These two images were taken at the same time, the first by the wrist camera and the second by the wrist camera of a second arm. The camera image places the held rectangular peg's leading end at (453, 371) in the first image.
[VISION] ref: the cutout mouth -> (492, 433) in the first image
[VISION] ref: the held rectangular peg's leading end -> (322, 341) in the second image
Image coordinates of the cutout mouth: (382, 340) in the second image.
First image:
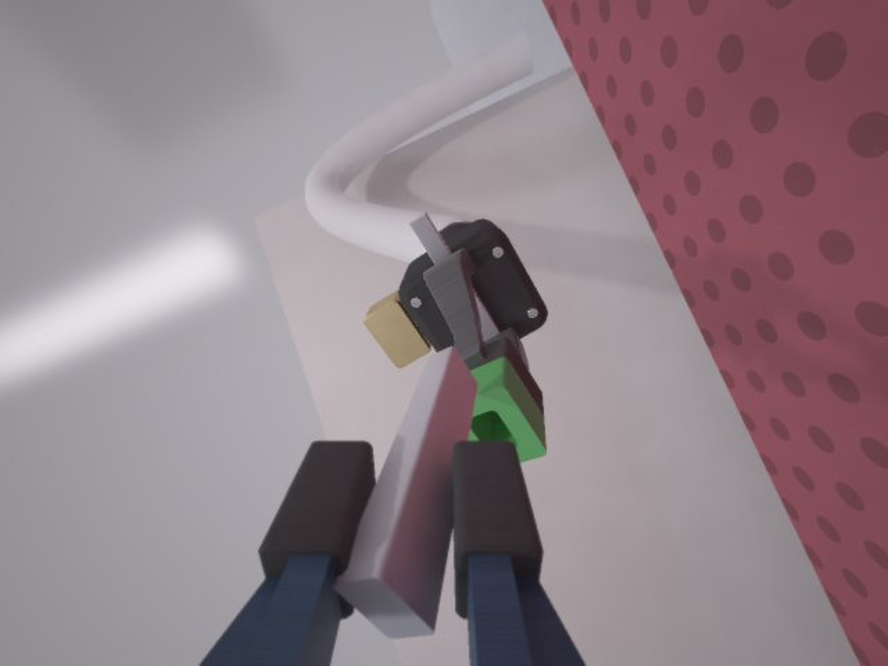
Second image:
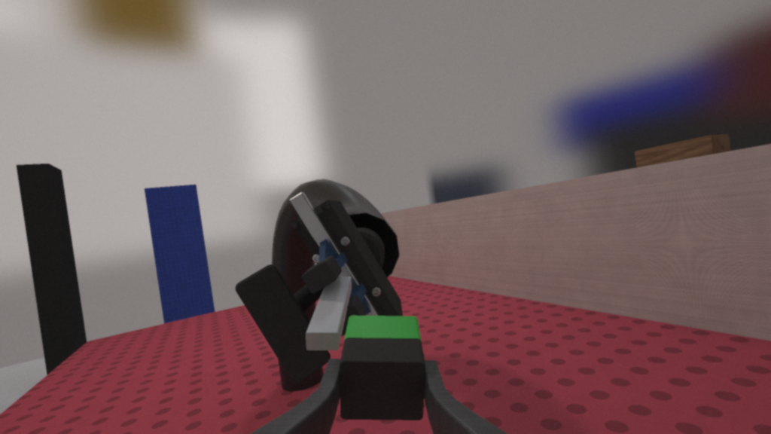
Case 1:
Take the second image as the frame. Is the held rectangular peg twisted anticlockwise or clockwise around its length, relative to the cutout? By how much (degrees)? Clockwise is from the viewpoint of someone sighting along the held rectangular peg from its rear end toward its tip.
1 degree clockwise

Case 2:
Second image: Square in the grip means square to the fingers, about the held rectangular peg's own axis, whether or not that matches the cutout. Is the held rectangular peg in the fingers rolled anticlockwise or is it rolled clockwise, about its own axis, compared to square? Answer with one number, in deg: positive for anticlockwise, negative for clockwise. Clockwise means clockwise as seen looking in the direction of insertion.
32

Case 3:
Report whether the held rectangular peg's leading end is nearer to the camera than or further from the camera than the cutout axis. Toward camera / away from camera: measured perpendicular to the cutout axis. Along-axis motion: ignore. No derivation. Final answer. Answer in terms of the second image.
further
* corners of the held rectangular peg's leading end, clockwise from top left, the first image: (426, 357), (453, 345), (479, 384), (453, 395)
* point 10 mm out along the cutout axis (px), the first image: (489, 464)
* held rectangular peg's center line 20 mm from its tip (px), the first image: (434, 434)
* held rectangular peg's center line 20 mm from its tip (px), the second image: (330, 312)
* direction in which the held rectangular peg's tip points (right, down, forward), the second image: [0.00, 0.24, -0.97]
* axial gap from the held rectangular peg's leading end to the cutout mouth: 3 mm
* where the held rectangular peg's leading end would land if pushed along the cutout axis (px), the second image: (320, 345)
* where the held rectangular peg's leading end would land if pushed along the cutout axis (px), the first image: (454, 365)
